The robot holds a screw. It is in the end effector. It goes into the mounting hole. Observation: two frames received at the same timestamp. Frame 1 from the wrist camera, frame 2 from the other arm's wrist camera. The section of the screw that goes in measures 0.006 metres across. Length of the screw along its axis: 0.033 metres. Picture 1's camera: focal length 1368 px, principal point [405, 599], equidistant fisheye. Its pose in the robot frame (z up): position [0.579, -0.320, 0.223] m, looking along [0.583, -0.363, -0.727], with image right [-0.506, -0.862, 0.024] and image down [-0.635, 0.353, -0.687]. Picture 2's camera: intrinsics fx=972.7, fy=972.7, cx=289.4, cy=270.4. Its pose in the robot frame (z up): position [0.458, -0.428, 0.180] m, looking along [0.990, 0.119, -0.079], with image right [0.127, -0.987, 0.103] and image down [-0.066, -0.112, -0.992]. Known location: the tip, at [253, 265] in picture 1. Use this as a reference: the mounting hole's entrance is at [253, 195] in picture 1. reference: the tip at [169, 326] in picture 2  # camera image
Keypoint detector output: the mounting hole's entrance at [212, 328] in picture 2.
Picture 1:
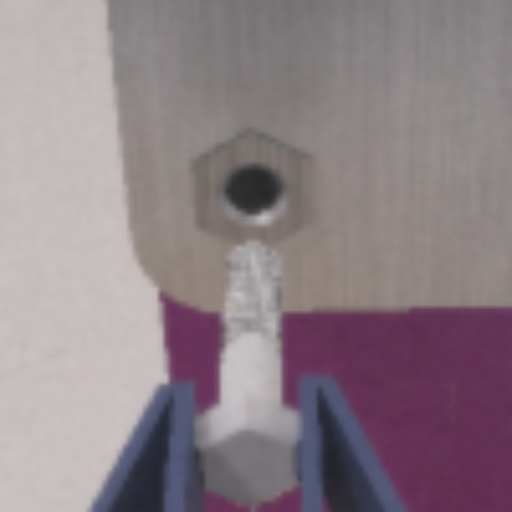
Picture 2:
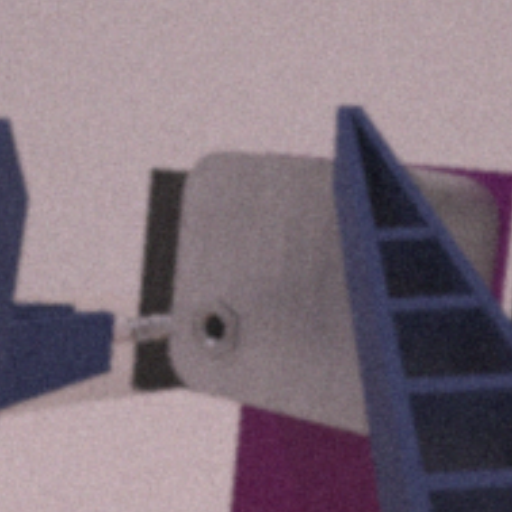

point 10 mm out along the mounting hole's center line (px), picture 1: [251, 238]
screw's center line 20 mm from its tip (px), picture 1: [251, 377]
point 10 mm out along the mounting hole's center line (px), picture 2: [188, 330]
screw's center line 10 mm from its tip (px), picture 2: [142, 329]
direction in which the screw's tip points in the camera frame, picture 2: [0.55, -0.01, 0.84]
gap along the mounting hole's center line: 18 mm
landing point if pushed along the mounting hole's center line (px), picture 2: [214, 322]
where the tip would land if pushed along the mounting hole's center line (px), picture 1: [256, 183]
